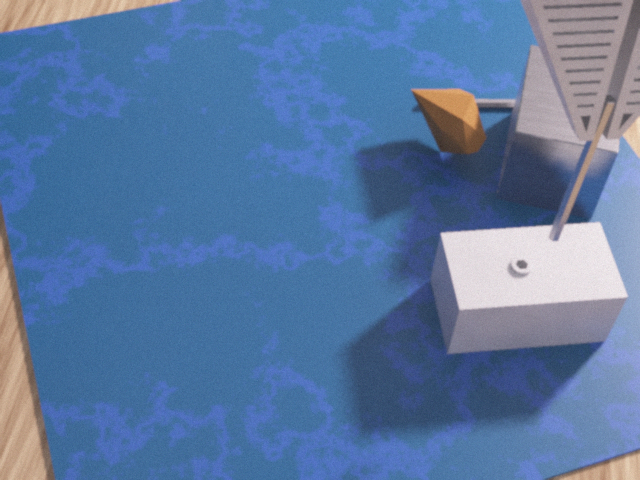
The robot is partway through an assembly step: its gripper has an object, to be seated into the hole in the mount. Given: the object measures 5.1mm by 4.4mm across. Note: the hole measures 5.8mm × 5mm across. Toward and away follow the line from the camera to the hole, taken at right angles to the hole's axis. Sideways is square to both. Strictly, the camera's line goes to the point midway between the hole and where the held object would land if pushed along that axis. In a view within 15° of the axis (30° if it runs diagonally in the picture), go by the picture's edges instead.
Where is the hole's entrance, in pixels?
(521, 264)

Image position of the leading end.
(553, 237)

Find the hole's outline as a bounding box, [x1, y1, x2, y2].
[515, 259, 528, 269]

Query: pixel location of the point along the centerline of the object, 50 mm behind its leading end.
(587, 153)

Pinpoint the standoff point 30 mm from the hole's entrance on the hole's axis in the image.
(536, 221)

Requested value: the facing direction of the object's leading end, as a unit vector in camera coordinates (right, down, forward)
[-0.07, 0.64, 0.77]

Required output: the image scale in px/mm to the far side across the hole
1.8

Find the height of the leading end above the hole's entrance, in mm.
26.6 mm

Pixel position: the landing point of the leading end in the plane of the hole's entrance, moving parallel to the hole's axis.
(539, 275)

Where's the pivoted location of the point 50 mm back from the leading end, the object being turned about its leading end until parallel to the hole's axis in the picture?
(583, 156)

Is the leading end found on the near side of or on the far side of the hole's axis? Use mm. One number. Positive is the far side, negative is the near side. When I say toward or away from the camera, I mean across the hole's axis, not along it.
-2.6

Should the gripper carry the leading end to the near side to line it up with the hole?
No

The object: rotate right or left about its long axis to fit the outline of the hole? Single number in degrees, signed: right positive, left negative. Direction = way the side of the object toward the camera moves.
0

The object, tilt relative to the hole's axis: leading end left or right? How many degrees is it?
Left, 1°
